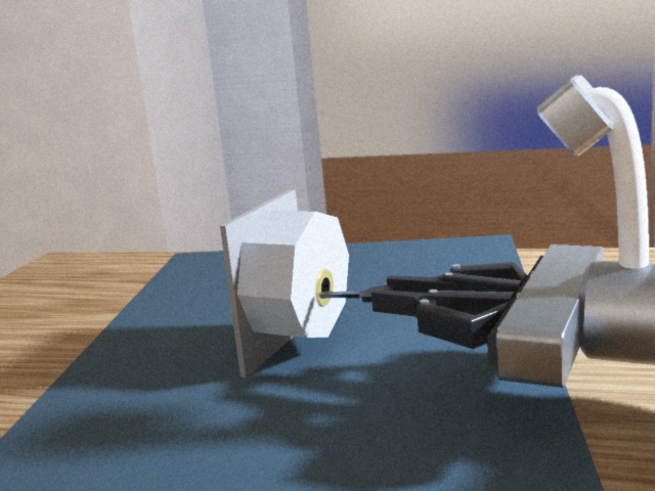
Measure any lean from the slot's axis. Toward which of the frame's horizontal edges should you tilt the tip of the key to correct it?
Toward the top edge
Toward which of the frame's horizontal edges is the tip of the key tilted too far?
Toward the bottom edge
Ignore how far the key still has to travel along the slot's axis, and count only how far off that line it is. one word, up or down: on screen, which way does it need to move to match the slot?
up
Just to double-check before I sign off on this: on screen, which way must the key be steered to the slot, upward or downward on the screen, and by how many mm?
Upward, 4.8 mm
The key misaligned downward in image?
Yes
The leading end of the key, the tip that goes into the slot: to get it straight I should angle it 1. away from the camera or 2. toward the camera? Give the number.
2
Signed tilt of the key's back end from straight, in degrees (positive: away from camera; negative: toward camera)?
-14°
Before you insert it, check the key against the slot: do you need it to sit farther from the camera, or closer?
Farther
